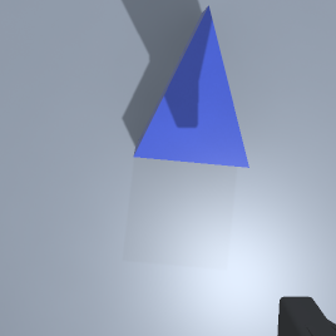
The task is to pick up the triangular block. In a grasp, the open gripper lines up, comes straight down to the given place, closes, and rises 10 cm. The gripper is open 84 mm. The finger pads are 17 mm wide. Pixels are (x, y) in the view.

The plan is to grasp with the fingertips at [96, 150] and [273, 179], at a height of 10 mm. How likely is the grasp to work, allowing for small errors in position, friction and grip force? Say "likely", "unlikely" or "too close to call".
too close to call
